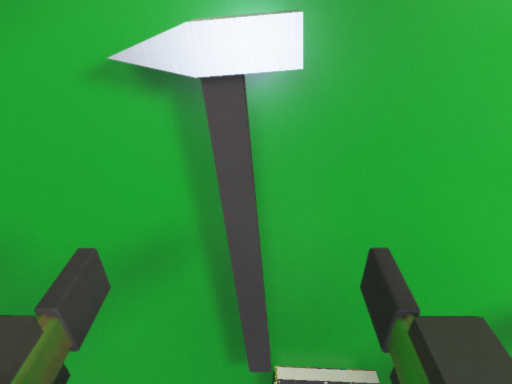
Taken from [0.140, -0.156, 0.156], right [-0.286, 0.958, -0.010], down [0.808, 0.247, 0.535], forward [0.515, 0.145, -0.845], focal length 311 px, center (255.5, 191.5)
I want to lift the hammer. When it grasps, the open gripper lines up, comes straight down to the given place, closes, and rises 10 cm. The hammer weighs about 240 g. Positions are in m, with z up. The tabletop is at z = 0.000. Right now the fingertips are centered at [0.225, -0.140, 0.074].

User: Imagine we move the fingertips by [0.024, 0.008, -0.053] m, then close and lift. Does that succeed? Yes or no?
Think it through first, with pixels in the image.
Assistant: Open fingertips: [158, 229] and [330, 229]
Their height above the table: 0.021 m
Way in: clear.
Between the pads: nothing. They close 0.005 m short of it.
Answer: No
